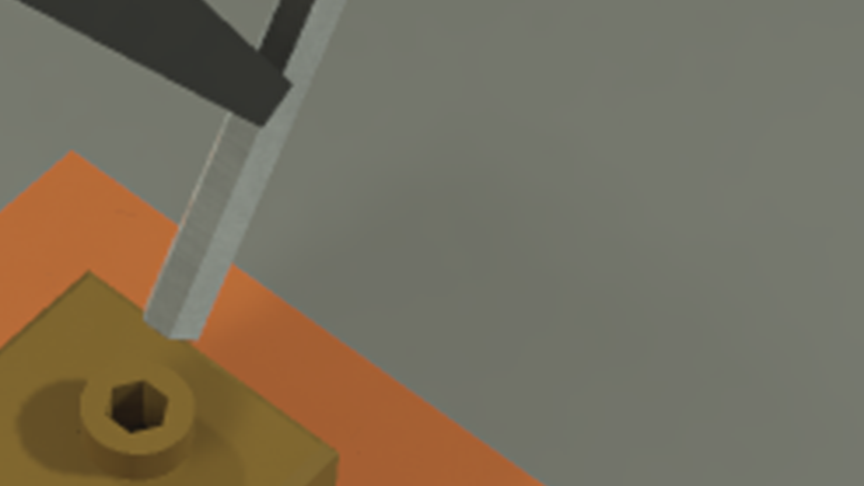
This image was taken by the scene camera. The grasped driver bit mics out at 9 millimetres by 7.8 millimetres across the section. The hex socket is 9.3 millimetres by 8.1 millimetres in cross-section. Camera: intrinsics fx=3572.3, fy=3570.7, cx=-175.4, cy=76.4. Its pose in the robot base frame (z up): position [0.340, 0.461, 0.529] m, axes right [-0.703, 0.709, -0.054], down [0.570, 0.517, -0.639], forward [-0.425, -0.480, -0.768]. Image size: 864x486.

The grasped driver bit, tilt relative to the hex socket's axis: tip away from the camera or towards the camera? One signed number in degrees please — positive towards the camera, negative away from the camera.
24

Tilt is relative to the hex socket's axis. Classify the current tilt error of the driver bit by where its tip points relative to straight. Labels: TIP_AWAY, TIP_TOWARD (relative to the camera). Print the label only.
TIP_TOWARD

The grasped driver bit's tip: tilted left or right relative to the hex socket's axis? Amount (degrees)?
Left, 19°

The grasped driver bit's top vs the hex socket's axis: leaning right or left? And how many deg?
Right, 19°

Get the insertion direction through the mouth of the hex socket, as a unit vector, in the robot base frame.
[0.00, 0.00, -1.00]

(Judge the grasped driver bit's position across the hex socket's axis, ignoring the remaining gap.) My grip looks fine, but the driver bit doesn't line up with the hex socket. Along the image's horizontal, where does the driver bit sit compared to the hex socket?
To the right of it.

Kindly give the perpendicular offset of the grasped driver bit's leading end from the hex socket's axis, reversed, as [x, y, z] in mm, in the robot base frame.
[3.3, -2.7, 0.0]

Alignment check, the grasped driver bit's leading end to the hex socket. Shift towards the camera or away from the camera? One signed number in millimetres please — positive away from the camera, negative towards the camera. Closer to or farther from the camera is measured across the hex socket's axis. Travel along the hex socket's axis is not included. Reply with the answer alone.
-0.8

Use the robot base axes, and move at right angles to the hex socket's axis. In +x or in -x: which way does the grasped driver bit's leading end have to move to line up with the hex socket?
+x

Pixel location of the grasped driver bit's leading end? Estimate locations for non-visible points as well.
(170, 325)

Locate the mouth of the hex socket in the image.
(137, 406)

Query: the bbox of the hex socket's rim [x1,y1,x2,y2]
[106, 380, 168, 432]

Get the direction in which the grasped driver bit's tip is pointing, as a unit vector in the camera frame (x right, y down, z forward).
[-0.30, 0.84, 0.45]

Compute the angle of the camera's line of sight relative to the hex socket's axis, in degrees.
34°

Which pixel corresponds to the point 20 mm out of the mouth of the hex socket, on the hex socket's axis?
(139, 321)

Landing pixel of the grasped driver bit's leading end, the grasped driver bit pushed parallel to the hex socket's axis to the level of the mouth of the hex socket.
(167, 402)

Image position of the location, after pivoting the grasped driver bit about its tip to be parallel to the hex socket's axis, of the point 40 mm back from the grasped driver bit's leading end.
(176, 139)
